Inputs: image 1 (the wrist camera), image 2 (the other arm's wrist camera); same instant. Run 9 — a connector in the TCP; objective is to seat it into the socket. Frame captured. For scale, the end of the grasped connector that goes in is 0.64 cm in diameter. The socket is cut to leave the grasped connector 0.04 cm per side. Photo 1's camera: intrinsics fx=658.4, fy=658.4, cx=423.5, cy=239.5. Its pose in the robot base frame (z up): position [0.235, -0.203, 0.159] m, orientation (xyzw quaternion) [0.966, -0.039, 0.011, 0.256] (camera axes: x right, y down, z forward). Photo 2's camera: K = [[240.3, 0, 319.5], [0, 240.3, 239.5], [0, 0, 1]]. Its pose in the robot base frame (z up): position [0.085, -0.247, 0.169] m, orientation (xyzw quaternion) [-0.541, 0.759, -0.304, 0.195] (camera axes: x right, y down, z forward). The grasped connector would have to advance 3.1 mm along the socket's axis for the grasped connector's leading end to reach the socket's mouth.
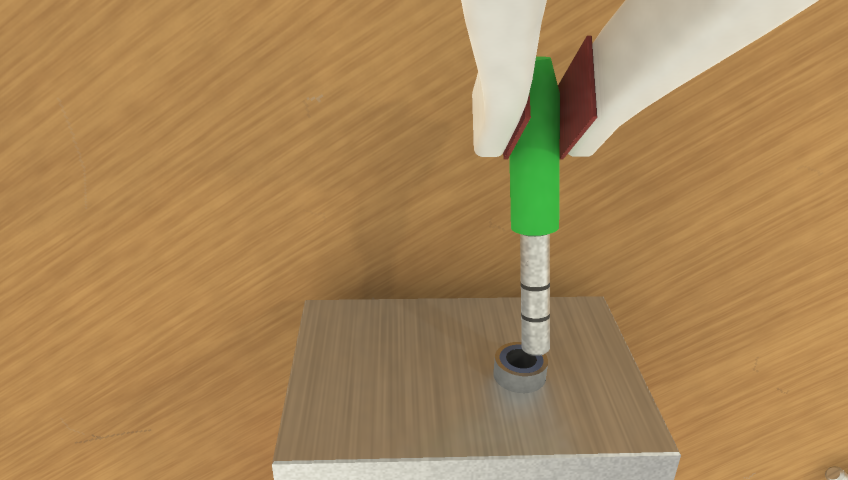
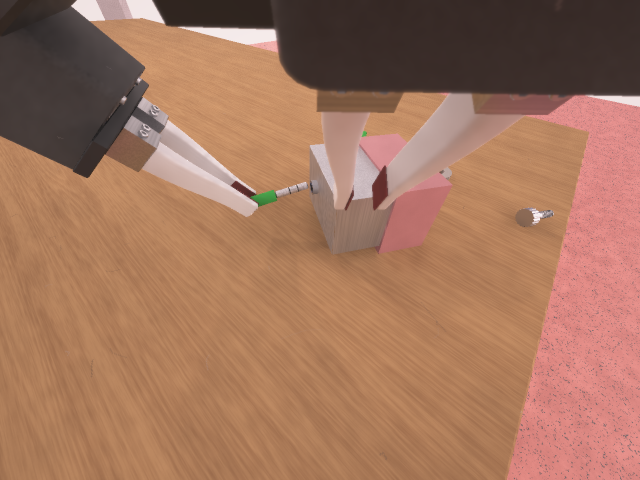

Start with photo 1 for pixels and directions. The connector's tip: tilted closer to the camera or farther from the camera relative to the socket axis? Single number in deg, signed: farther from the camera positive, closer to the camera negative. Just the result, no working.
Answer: -8
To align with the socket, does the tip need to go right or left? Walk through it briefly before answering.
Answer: Tip at (535, 351), socket at (521, 358)
Gap along the axis ≈ 3.1 mm
Pushed straight in, it lands at (534, 361)
Its miss has a component of 13.4 px right
Scale that way ≈ 4.4 px/mm
Offset = 13.4 / 4.4 = 3.0 mm
Final answer: left
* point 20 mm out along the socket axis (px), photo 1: (529, 286)
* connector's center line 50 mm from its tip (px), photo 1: (534, 133)
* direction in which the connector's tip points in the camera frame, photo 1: [0.07, 0.93, 0.35]
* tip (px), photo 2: (307, 185)
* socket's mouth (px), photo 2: (311, 187)
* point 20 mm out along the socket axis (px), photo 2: (289, 190)
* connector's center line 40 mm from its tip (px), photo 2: (264, 198)
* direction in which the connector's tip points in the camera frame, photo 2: [0.94, -0.33, 0.12]
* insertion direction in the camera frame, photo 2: [0.97, -0.17, 0.20]
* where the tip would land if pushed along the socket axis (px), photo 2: (310, 184)
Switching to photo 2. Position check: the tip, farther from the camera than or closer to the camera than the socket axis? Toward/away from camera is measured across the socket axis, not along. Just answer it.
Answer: farther
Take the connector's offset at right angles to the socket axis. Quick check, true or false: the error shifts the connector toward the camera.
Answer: False
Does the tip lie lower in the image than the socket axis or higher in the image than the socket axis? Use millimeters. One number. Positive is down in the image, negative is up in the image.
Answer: -2.6
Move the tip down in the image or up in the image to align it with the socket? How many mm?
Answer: down, 2.6 mm
